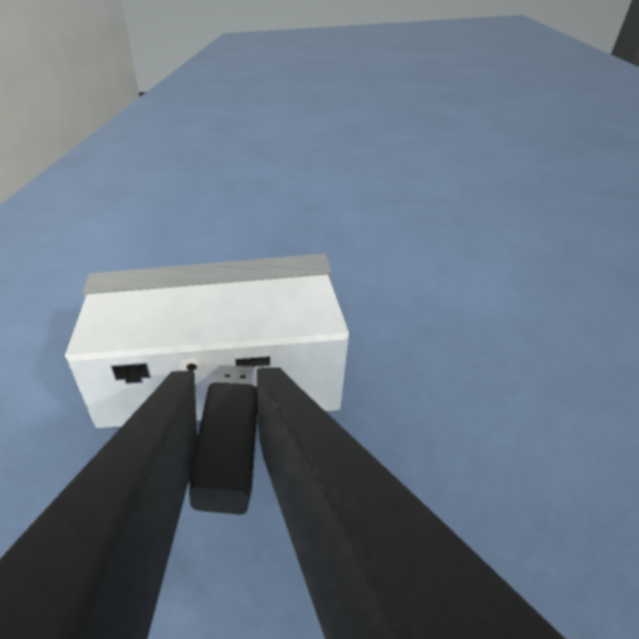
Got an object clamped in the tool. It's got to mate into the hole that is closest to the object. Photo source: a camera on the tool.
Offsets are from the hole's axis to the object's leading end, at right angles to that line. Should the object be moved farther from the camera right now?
No

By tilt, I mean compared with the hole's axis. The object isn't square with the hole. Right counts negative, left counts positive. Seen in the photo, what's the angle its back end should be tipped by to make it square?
-7.3°

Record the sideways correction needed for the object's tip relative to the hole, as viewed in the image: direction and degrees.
Left, 7.3°

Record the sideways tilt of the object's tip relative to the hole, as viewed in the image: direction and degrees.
Right, 7.3°

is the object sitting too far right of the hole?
no

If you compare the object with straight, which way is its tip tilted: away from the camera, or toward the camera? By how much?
Away from the camera, 8.1 degrees
